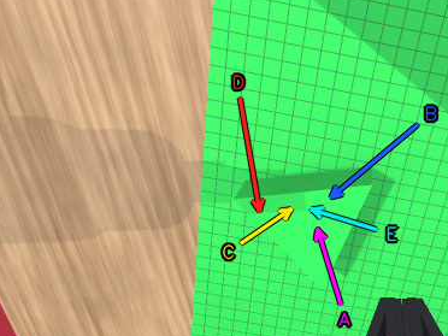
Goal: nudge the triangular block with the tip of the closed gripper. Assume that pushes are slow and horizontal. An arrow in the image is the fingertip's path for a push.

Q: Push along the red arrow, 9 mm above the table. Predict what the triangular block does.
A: It slides, and turns counterclockwise by about 30° (seen from above).
